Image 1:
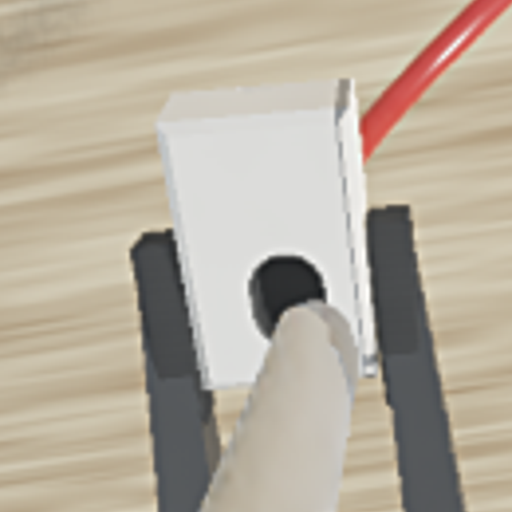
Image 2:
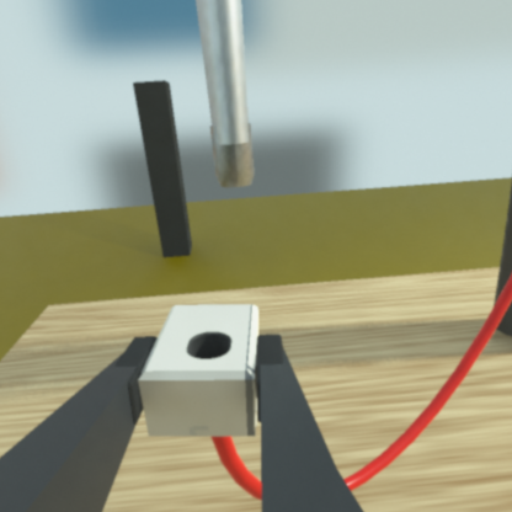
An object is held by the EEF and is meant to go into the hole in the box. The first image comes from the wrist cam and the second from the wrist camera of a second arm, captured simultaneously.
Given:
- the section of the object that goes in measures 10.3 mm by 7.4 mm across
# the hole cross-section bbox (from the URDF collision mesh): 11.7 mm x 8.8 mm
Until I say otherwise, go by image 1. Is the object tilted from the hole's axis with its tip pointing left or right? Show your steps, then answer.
Tip at (322, 341)
30 mm back along its center line: (286, 476)
If it were straight, that would be at (306, 480)
The difference has a component of 20.5 px left
At about 11.76 px/mm, that's 20.5 / 11.76 = 1.7 mm
Its back end leans asin(1.7 / 30) = 3° that way, so its tip points right
Answer: right
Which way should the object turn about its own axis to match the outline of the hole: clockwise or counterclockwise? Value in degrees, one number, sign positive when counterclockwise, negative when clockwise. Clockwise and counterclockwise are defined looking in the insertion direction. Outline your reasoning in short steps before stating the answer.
Across its tip, its midline runs from (295, 348) to (350, 334)
Matched to the hole, that would run from (293, 343) to (351, 339)
So it's rolled about 10° counterclockwise
Answer: -10
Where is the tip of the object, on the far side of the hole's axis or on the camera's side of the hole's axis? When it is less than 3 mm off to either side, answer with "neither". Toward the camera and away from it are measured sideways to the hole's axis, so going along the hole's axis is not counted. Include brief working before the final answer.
Image 1: tip at (322, 341), hole at (288, 301)
Image 2: tip at (235, 184), hole at (209, 344)
Let g be the gap along the axis, d the offset away from image 1's camera, and s the offset to the right in image 1
s ≈ 4.5 mm
In image 1 it looks 3.4 mm out along the axis: 0.37 g + 0.93 d - 0.03 s = 3.4
In image 2 it looks 31.5 mm out along the axis: 0.88 g - 0.44 d - 0.2 s = 31.5
Solving: g = 32.3 mm, d = -9.0 mm
Answer: camera's side
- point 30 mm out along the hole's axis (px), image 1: (270, 404)
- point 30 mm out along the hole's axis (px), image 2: (197, 204)
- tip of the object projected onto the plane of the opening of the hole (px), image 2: (241, 328)
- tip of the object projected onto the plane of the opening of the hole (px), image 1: (334, 237)
